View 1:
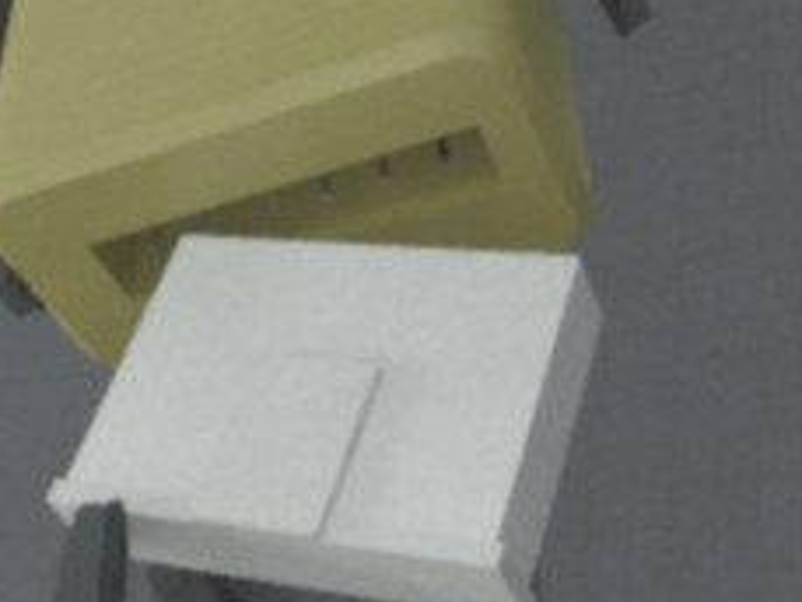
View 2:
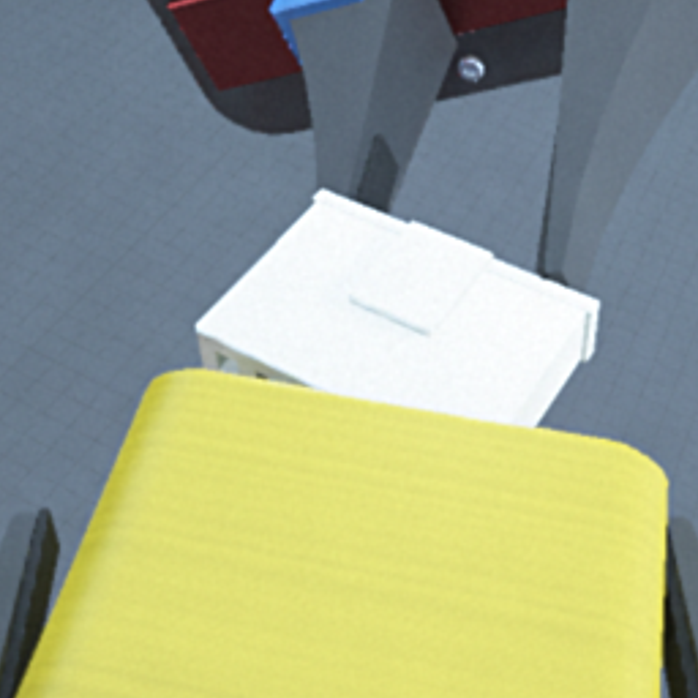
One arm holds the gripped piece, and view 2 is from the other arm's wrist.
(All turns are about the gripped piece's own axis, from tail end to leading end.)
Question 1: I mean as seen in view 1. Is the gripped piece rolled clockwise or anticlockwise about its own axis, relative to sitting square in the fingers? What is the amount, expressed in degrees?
23° anticlockwise
